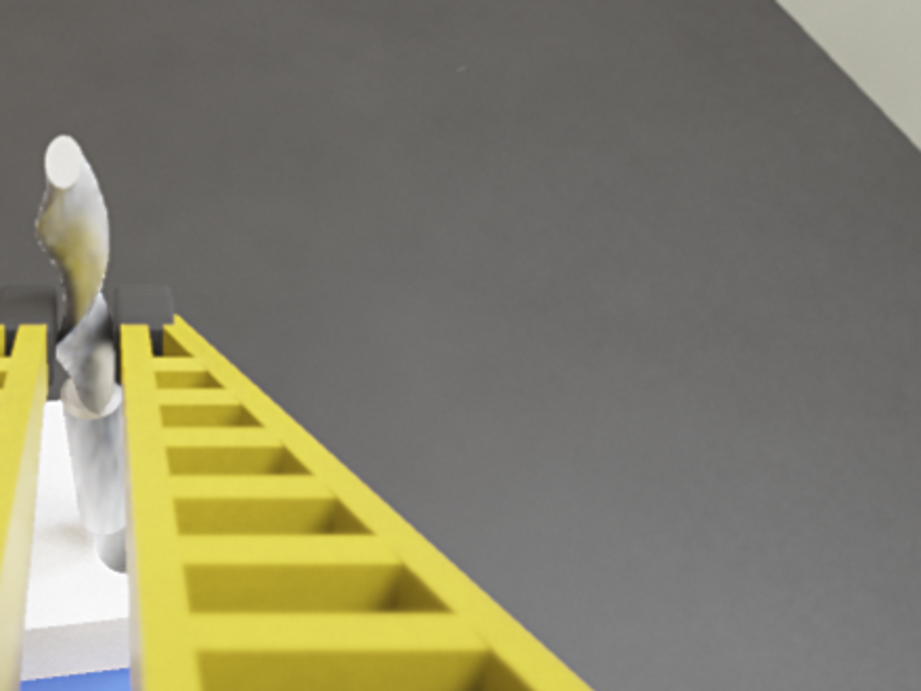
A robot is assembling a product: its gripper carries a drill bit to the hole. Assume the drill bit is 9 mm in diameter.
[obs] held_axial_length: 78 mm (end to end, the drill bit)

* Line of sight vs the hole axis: 28.1°
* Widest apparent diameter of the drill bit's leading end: 42 px
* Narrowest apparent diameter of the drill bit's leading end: 37 px
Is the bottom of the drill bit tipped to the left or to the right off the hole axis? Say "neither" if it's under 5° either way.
neither
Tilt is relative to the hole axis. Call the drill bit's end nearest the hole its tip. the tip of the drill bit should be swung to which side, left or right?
left
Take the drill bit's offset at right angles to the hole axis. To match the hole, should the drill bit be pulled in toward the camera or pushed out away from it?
Pulled in
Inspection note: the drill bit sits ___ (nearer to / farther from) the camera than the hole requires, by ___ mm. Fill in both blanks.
Farther from, 2 mm
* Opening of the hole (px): (127, 544)
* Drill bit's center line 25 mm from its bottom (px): (95, 430)
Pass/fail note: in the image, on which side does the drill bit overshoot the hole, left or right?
Left
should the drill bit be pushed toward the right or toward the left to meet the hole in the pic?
toward the right
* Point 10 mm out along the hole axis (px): (127, 515)
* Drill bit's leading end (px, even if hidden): (105, 513)
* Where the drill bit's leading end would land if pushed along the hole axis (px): (105, 533)
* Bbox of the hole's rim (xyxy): [95, 516, 158, 573]
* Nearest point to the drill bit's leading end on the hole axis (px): (127, 523)
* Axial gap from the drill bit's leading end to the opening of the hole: 7 mm
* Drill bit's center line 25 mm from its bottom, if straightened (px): (103, 430)
